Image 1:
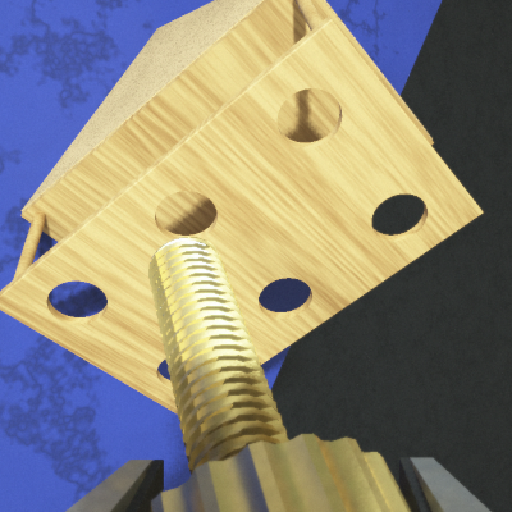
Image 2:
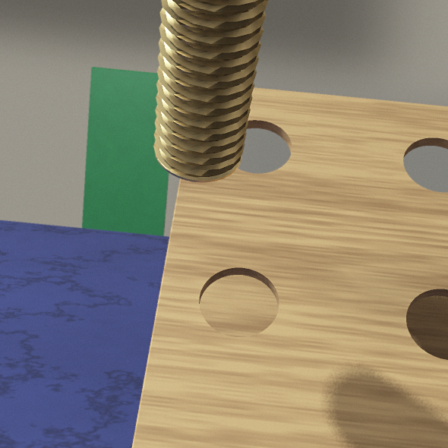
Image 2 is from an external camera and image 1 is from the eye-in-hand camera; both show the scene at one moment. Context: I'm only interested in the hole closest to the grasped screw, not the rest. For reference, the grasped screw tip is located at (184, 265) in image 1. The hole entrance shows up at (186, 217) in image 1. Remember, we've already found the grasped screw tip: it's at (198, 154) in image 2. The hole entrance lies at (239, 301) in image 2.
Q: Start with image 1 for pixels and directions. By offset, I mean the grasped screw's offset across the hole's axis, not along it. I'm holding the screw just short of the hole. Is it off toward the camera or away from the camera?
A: It's off toward the camera.

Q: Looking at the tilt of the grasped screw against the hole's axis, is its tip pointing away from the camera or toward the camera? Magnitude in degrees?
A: away, 3°

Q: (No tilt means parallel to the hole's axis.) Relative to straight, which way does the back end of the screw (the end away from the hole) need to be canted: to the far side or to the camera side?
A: Far side

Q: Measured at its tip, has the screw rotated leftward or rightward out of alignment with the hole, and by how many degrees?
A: Leftward, 9°

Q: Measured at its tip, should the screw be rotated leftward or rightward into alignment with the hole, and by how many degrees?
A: Rightward, 9°
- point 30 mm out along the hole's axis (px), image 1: (187, 273)
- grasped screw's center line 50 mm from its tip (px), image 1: (225, 405)
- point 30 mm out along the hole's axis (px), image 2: (244, 236)
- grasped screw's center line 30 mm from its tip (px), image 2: (210, 35)
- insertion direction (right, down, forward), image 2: [-0.03, 0.53, 0.85]
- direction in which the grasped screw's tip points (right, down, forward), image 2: [-0.11, 0.65, 0.76]
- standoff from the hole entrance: 0.0453 m
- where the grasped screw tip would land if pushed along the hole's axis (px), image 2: (198, 264)
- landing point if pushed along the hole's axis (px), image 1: (183, 178)
